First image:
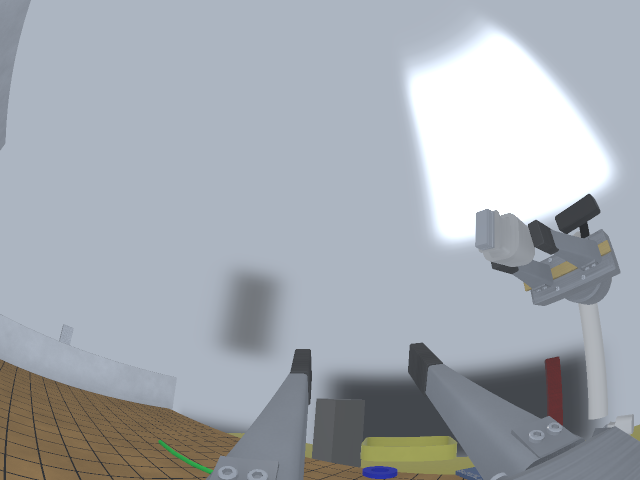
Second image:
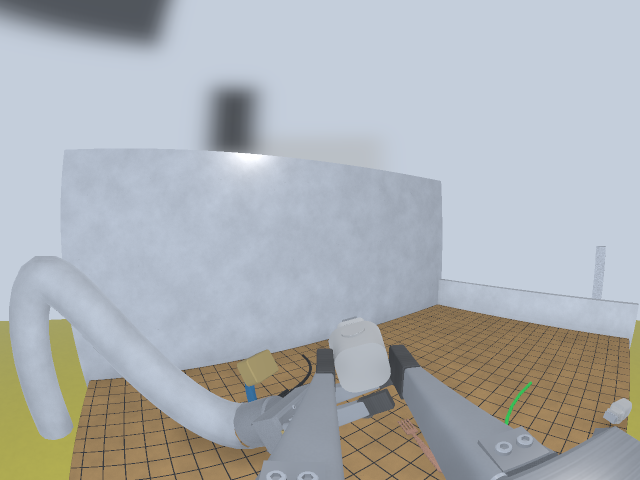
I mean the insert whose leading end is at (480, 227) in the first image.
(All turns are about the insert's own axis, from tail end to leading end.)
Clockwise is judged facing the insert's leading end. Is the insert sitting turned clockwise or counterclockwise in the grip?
Clockwise
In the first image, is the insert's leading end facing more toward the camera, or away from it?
Toward
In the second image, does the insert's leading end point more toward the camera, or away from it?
Away
